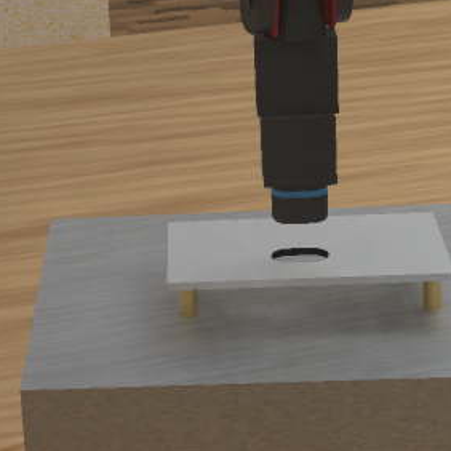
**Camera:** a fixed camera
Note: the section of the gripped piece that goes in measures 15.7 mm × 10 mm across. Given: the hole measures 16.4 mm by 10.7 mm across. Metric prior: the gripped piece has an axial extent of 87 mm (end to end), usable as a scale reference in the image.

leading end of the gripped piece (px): x=300, y=217

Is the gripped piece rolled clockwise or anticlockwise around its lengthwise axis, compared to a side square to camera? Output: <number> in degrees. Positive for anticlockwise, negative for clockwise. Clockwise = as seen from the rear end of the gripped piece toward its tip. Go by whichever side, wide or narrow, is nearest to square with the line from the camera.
+3
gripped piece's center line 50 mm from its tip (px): x=295, y=47
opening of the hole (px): x=300, y=255
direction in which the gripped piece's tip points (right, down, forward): [0.07, 0.96, 0.29]
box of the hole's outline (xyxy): [271, 247, 329, 262]
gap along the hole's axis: 10 mm

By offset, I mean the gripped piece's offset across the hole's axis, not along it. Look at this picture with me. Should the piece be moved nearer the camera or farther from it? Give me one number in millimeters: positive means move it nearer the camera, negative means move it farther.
+3 mm

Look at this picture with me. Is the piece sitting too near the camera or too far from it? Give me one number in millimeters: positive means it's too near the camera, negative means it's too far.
-3 mm
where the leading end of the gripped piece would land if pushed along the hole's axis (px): x=301, y=251

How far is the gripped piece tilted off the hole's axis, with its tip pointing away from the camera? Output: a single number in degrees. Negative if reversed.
0
